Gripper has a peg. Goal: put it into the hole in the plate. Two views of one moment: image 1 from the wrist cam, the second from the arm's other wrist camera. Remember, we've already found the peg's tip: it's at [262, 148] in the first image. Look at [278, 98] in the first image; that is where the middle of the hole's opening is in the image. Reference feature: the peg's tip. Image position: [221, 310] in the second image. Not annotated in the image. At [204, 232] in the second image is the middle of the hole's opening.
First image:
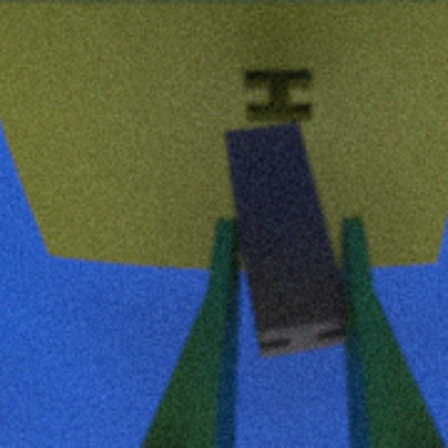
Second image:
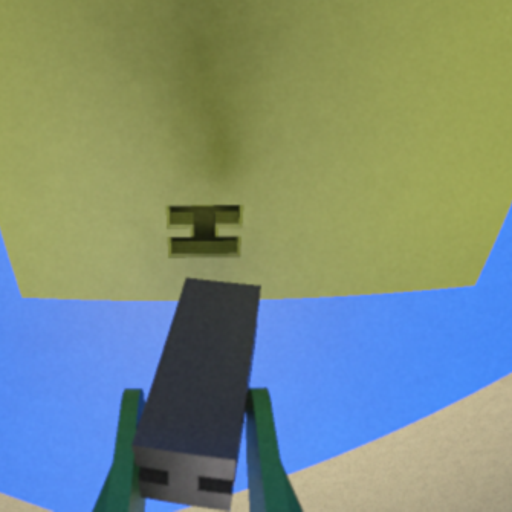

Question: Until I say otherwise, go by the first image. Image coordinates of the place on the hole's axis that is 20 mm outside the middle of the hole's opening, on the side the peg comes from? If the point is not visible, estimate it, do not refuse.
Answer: [277, 168]

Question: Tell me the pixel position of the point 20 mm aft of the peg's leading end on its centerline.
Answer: [284, 252]

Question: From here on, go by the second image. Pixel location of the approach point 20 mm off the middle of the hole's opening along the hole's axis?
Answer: [206, 320]

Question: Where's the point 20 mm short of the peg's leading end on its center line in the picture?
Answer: [202, 399]

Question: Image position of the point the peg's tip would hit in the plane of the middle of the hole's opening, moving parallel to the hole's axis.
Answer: [218, 238]

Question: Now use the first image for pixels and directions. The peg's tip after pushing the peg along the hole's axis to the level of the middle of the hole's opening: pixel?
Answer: [265, 91]

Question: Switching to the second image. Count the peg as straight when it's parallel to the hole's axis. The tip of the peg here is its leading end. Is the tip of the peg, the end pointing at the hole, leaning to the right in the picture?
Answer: Yes

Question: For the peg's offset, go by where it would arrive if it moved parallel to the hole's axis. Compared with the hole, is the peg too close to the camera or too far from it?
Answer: Too far

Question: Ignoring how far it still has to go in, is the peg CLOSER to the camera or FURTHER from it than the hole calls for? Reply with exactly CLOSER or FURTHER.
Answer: FURTHER

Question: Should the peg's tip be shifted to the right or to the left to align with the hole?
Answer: Left

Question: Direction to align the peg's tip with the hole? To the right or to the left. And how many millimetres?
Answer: 2.5 mm left

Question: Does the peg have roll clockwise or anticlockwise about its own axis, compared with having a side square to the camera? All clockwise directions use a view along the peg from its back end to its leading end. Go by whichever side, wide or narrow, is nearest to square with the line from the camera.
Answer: Anticlockwise

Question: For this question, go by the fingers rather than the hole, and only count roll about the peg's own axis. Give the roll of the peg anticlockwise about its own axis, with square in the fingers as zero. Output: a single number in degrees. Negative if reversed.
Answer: -1

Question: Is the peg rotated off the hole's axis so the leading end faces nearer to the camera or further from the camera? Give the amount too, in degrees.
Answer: 13° further

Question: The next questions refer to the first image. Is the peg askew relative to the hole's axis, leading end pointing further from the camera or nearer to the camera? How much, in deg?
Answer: 12° nearer
